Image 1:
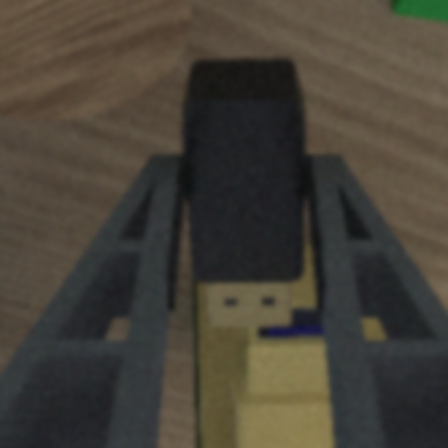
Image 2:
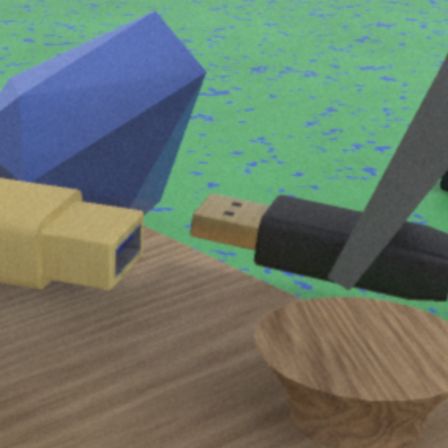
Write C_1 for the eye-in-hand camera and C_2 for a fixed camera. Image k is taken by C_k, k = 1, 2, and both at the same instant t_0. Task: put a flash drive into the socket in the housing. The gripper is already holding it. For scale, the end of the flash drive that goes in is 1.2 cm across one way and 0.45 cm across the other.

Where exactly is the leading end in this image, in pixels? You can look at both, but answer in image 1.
(250, 315)

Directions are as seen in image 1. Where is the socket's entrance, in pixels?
(299, 322)

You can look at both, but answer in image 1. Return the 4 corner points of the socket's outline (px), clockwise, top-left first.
(257, 310), (338, 307), (341, 335), (259, 338)

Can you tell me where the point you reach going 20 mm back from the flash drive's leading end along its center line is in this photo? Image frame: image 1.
(247, 220)

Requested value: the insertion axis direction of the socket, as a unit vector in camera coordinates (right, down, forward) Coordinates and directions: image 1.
[0.01, 0.65, 0.76]

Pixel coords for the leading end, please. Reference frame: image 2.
(200, 214)

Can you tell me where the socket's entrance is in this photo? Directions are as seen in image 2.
(128, 249)

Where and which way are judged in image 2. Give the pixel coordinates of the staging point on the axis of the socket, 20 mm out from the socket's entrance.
(237, 268)

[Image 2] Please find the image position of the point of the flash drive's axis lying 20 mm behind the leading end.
(310, 238)

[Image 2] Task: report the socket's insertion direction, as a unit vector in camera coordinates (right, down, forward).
[-0.94, -0.17, 0.28]

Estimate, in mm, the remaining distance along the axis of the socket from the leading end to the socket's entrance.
10.6 mm

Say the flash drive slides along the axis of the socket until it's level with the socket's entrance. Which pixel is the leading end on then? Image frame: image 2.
(143, 205)

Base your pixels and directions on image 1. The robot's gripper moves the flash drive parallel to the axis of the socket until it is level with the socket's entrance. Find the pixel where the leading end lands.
(250, 355)

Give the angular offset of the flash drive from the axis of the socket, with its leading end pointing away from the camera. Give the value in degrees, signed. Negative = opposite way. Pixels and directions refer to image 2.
-2

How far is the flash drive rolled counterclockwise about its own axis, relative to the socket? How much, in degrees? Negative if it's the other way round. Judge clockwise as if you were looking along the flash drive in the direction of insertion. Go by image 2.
-2

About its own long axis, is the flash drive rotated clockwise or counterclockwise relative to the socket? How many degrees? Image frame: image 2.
Clockwise, 2°

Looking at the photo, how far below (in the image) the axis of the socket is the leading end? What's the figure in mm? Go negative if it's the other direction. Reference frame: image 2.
-8.2

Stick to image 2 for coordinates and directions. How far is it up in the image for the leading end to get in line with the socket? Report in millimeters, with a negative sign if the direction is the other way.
-8.2

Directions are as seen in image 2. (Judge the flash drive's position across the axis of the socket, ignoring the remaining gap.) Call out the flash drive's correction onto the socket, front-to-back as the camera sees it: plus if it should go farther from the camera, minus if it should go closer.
-4.9 mm

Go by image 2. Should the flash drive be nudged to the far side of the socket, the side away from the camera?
No

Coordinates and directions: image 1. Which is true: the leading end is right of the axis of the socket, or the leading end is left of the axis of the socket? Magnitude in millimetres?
Left, 7.4 mm

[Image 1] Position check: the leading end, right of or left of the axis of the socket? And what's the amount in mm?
Left, 7.4 mm
